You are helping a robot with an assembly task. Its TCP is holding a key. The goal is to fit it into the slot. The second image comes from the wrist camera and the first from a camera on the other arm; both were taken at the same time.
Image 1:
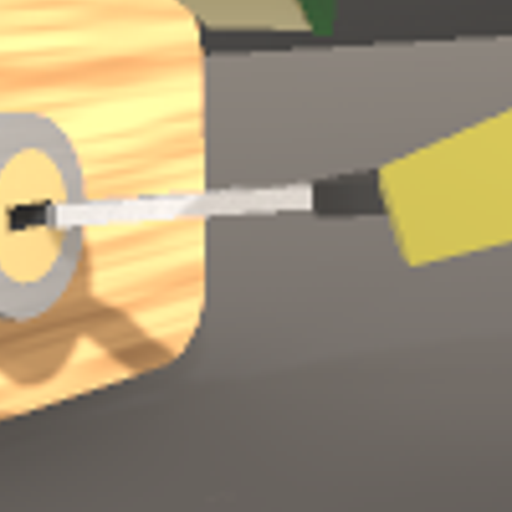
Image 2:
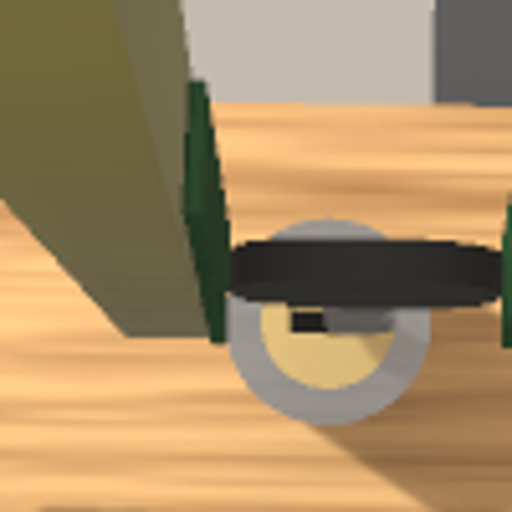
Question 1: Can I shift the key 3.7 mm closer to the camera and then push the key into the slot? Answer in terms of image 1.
Not yet. Swing the key's tail end 5° down in the image, pivoting on its tip. Then make that move, and slide it straight in.
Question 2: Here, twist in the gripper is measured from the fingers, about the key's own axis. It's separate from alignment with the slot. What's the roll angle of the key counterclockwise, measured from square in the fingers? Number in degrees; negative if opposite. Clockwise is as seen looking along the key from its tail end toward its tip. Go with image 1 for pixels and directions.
0
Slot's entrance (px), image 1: [28, 216]
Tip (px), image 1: [52, 214]
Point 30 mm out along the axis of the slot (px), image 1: [294, 222]
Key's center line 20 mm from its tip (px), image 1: [223, 201]
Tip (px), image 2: [365, 325]
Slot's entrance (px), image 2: [328, 321]
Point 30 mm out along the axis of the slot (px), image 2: [321, 319]
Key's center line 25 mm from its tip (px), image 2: [365, 299]
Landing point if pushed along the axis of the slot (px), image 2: [365, 325]
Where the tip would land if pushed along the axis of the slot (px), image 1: [49, 214]
